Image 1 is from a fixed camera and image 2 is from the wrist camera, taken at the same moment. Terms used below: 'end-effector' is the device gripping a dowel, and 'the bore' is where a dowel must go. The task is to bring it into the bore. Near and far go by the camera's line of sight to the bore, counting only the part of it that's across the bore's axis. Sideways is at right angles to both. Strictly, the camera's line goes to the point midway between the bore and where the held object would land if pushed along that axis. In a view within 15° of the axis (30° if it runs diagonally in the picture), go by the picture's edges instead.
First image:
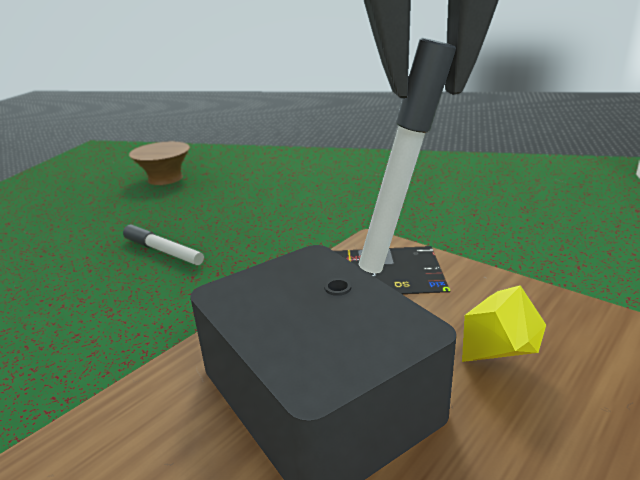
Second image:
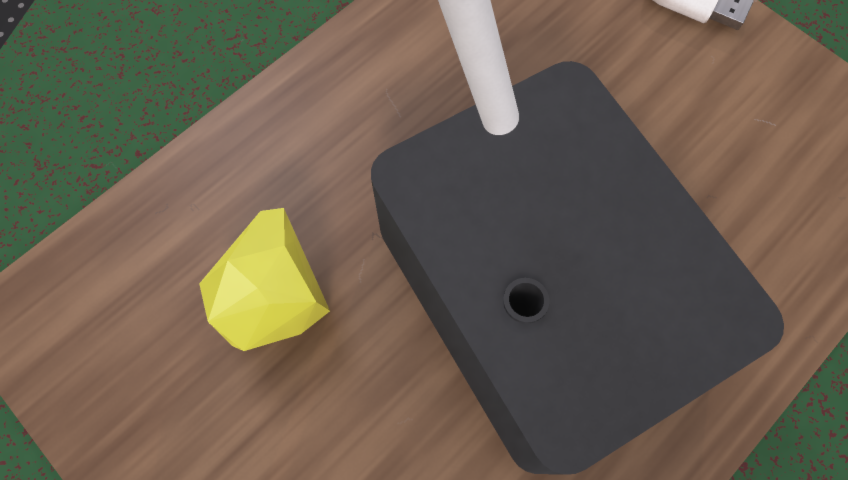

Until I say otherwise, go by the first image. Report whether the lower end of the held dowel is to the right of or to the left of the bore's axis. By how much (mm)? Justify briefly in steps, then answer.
Tip at (370, 266), bore at (337, 285)
Gap along the axis ≈ 29.3 mm
Pushed straight in, it lands at (370, 333)
Its miss has a component of 31.6 px right
Scale that way ≈ 2.46 px/mm
Offset = 31.6 / 2.46 = 12.8 mm
Final answer: right, 12.8 mm
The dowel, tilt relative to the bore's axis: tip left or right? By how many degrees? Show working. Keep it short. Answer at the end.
Tip at (370, 266)
50 mm back along its center line: (412, 128)
If it were straight, that would be at (369, 125)
The difference has a component of 43.1 px right
At about 3.29 px/mm, that's 43.1 / 3.29 = 13.1 mm
Its upper end leans asin(13.1 / 50) = 15° that way, so its tip points left
Final answer: left, 15 degrees
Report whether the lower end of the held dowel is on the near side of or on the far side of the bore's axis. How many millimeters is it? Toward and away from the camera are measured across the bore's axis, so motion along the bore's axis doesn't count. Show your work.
The first image: tip at (370, 266), bore at (337, 285)
The second image: tip at (500, 118), bore at (526, 299)
Let g be the gap along the axis, d the offset away from the first image's camera, and s the offset to the right in the first image
s ≈ 12.8 mm
In the first image it looks 6.1 mm out along the axis: 0.84 g + 0.54 d - 0.02 s = 6.1
In the second image it looks 32.6 mm out along the axis: 0.3 g - 0.86 d - 0.41 s = 32.6
Solving: g = 29.3 mm, d = -33.8 mm
Final answer: near side, 33.8 mm
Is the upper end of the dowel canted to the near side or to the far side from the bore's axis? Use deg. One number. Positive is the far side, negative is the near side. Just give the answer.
2
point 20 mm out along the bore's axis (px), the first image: (336, 245)
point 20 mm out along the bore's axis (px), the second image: (540, 277)
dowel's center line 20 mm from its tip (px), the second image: (485, 68)
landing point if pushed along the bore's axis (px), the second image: (488, 174)
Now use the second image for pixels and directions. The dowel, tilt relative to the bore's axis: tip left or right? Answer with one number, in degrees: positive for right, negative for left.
14
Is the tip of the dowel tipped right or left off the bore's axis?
right
